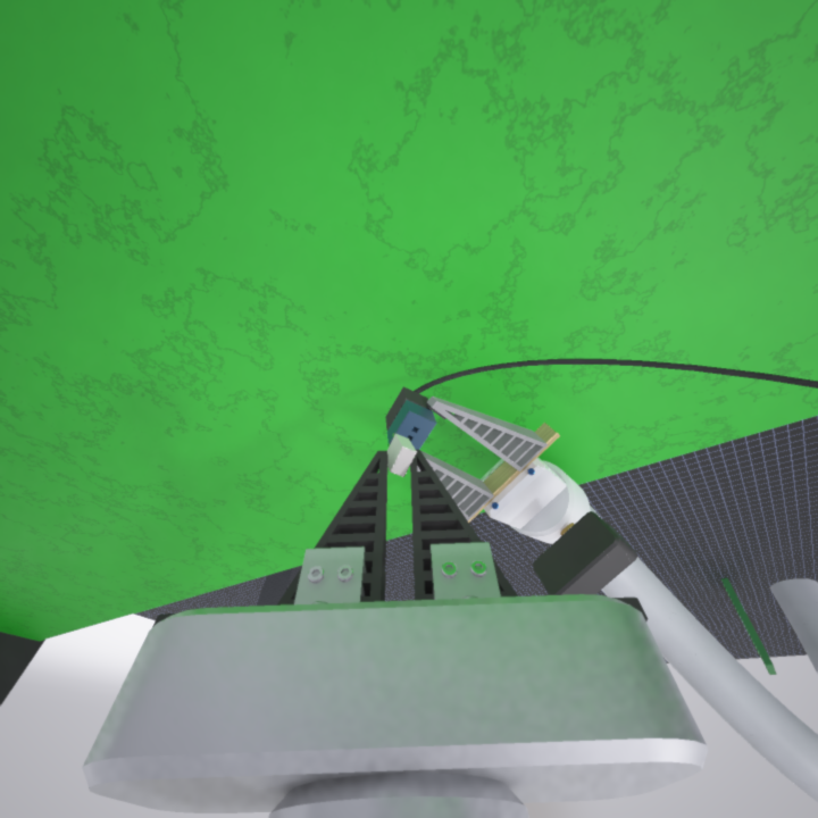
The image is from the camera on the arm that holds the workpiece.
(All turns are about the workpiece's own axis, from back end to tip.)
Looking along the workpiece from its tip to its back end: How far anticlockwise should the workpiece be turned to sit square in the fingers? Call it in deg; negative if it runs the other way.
-28
